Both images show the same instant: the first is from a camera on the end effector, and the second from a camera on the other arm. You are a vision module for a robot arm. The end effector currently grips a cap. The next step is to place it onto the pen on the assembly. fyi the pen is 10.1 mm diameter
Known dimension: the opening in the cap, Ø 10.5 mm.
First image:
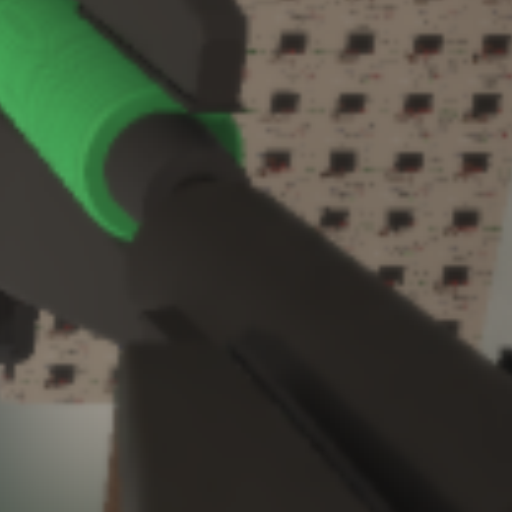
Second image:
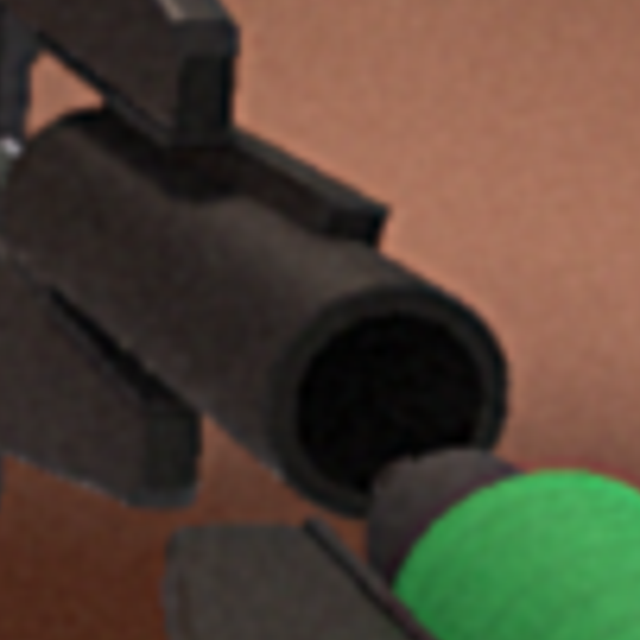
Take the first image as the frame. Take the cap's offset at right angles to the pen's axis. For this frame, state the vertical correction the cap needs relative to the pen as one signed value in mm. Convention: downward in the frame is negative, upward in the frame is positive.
+0.9 mm
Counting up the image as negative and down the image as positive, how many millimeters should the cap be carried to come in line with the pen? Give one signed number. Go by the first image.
-0.9 mm
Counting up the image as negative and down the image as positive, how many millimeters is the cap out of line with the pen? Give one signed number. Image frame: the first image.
+0.9 mm
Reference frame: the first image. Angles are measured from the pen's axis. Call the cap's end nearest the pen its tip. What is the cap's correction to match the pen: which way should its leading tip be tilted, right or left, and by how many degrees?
Right, 2 degrees
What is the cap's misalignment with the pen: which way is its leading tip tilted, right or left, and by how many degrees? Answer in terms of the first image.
Left, 2 degrees
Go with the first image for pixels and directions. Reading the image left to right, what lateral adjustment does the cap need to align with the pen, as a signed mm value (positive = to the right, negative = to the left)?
+2.7 mm
